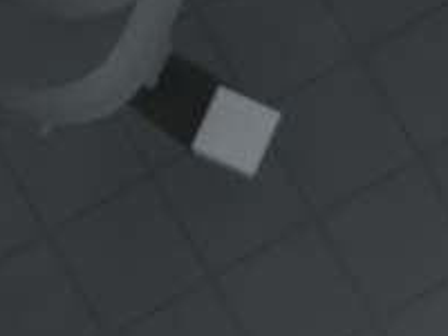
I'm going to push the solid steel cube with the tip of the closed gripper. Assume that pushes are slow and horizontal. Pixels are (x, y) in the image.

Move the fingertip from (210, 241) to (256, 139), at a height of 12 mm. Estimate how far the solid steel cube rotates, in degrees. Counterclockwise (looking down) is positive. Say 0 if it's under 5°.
31
